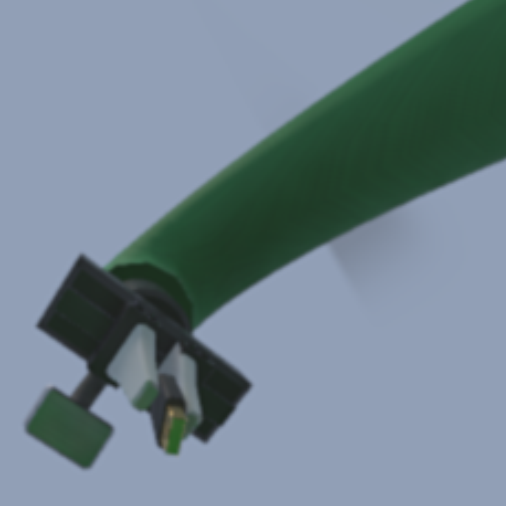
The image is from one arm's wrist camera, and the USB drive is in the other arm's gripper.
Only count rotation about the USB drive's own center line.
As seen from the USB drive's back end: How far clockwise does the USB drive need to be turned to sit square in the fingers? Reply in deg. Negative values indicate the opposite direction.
-27

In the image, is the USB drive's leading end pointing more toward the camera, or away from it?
Toward

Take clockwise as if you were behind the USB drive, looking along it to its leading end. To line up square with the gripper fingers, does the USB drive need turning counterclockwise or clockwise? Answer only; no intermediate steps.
Counterclockwise

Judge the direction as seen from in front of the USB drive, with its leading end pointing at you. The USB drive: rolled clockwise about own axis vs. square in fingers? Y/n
No

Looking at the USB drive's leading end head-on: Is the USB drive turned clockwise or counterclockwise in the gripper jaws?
Counterclockwise
